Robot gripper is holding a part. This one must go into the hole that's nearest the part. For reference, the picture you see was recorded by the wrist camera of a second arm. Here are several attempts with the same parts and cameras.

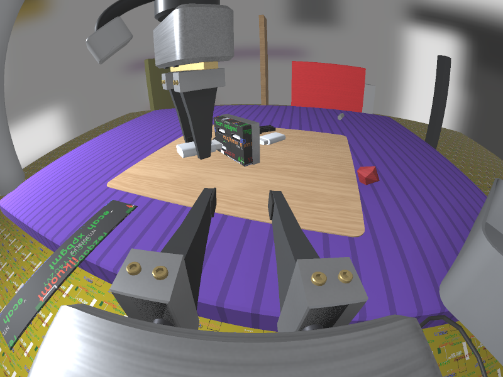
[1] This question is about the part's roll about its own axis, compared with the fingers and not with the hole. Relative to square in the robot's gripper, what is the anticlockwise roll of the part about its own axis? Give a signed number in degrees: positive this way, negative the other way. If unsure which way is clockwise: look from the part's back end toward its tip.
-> +2
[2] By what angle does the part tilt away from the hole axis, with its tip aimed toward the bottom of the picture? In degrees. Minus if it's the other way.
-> +5
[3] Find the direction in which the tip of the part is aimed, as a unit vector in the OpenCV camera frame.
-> [0.83, -0.24, 0.50]

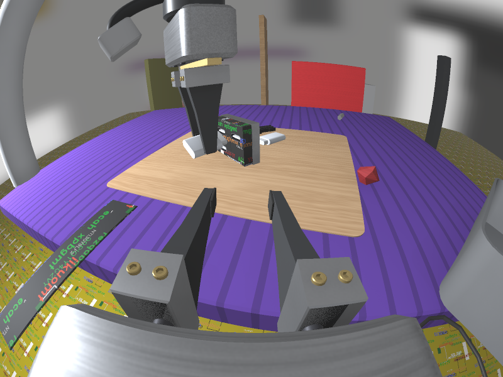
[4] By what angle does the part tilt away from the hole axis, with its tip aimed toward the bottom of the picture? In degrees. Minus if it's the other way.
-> -3
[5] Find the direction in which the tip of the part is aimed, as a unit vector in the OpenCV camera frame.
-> [0.71, -0.39, 0.59]

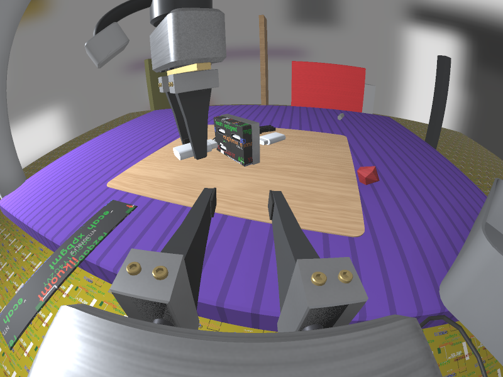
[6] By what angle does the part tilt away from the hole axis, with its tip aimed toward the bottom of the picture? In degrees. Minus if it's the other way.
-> 0
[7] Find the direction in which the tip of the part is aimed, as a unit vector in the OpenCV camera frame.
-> [0.81, -0.33, 0.48]
